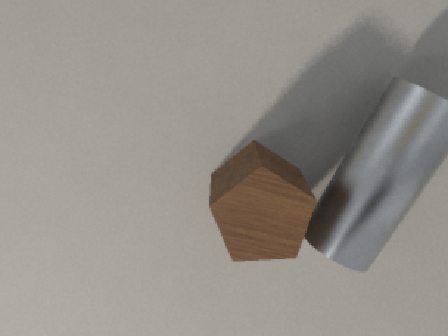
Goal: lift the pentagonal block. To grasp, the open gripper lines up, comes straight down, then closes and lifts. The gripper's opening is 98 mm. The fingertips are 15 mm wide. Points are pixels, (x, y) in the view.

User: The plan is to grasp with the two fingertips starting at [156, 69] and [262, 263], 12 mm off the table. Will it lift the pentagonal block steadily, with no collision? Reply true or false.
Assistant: true
